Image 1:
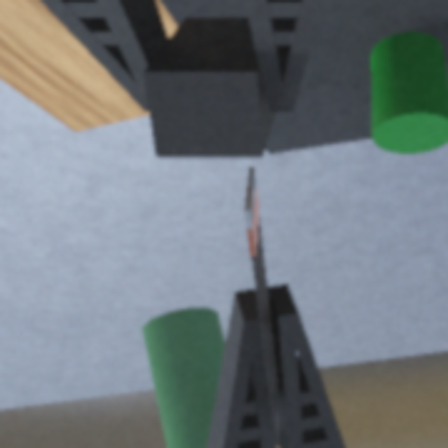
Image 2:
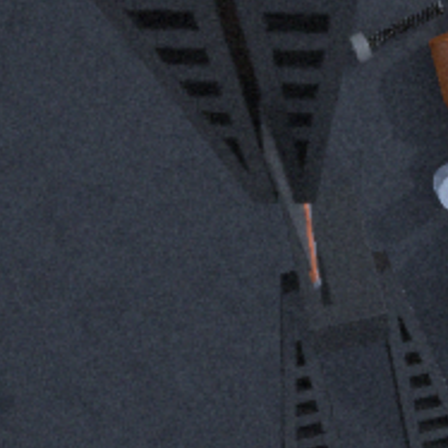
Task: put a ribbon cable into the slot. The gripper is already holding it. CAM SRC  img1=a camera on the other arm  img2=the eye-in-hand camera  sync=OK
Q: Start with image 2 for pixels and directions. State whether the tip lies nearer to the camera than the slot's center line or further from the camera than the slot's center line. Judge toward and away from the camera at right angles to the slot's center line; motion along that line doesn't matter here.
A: Nearer
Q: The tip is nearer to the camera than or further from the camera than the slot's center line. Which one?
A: Nearer
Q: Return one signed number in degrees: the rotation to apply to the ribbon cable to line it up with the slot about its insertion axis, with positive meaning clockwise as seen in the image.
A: -5.7
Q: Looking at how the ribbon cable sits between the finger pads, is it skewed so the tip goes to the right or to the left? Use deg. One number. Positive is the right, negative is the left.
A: 1.5
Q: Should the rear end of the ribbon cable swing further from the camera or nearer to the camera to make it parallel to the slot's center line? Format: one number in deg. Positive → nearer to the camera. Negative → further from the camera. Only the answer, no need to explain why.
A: -5.3
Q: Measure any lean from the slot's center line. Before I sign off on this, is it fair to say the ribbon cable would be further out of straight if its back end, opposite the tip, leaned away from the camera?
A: No
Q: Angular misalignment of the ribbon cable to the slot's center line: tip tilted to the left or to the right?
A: Right
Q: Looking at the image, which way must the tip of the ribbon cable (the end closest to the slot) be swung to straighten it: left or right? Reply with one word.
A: left
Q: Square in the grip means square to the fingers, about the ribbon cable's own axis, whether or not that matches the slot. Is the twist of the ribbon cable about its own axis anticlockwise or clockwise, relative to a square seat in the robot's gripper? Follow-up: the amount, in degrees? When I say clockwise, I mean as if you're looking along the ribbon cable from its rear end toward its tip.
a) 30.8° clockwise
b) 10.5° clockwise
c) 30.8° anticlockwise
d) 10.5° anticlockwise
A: d
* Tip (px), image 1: (249,186)
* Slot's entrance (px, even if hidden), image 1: (246,119)
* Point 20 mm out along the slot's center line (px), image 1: (253,208)
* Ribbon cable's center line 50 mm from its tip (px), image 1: (274,387)
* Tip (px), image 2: (311,233)
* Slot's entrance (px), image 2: (315,255)
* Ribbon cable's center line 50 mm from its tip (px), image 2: (267,111)
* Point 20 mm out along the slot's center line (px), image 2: (305,211)
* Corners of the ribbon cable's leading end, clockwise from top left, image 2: (302,181), (306,181), (320,287), (315,288)
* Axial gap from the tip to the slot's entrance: 13.8 mm
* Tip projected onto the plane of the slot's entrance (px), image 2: (317,262)
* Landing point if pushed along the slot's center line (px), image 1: (244,123)
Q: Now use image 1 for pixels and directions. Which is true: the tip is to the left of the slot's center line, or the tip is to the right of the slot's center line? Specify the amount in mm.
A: Left, 0.5 mm
